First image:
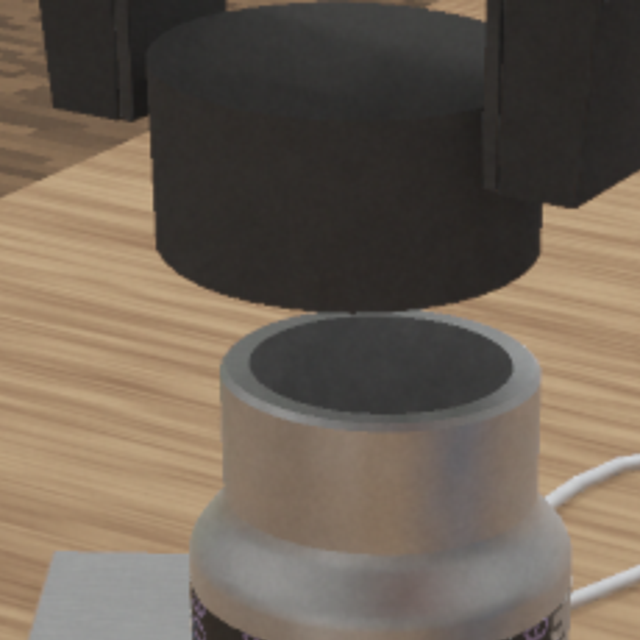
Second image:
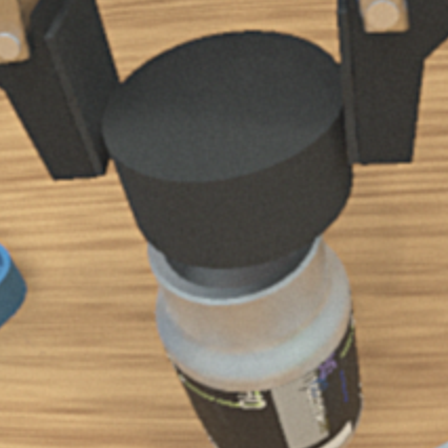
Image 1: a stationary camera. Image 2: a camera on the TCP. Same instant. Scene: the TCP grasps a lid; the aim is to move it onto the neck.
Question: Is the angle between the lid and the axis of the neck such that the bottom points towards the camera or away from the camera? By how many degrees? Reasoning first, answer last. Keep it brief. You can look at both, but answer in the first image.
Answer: Bottom at (349, 242)
20 mm back along its center line: (347, 70)
If it were straight, that would be at (348, 69)
The difference has a component of 0.9 px towards the camera
At about 2.52 px/mm, that's 0.9 / 2.52 = 0.4 mm
Its top leans asin(0.4 / 20) = 1° that way, so its bottom points away from the camera
Answer: away, 1°
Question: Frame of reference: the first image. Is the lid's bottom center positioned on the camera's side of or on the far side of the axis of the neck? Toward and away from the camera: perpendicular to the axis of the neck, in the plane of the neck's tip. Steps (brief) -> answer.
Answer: The first image: bottom at (349, 242), neck at (381, 362)
The second image: bottom at (241, 183), neck at (232, 230)
Let g be the gap along the axis, d the offset away from the first image's camera, and s the offset to the right in the first image
s ≈ -3.7 mm
In the first image it looks 13.7 mm out along the axis: 0.93 g + 0.37 d = 13.7
In the second image it looks 8.5 mm out along the axis: 0.69 g - 0.71 d - 0.15 s = 8.5
Solving: g = 13.8 mm, d = 2.3 mm
Answer: far side
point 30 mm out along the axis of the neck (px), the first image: (381, 110)
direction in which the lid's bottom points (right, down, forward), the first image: [-0.05, 0.84, 0.54]
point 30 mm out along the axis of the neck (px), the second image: (204, 120)
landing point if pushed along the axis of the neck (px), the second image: (252, 230)
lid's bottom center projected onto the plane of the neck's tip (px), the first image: (350, 355)
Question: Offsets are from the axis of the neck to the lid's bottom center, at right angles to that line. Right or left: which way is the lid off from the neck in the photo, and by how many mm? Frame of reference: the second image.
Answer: Right, 4.1 mm
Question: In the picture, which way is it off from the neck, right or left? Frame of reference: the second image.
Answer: right
